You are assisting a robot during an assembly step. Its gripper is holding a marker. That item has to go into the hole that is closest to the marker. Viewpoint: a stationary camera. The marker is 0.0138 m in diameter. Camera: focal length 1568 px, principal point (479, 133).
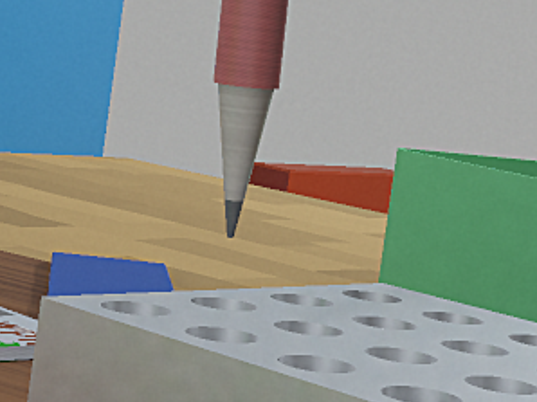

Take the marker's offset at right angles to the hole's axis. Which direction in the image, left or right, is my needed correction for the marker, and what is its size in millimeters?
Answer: Right, 1.2 mm
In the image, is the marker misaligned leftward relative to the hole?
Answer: Yes
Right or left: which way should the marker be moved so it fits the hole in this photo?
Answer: right
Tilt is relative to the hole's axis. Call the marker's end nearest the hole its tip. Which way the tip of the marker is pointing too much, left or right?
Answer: It points too much to the right.
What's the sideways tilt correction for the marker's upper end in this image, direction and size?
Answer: Right, 2°
